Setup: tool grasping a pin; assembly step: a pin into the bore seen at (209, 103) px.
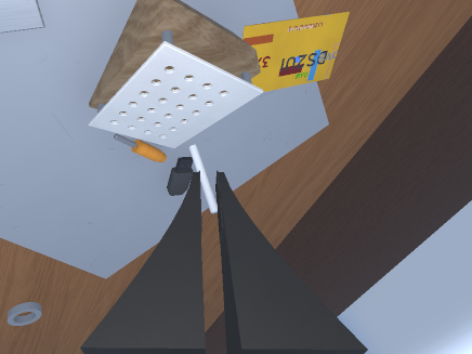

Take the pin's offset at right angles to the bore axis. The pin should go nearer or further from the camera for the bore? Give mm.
Further, 4.8 mm.

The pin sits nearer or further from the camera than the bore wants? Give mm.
Nearer, 4.8 mm.

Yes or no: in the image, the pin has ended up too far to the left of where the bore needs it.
Yes

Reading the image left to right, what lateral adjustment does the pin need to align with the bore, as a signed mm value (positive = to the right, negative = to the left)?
+10.8 mm

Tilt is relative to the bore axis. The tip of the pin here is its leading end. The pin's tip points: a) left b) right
a

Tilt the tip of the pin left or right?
Right

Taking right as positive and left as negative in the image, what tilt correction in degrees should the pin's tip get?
13.6°
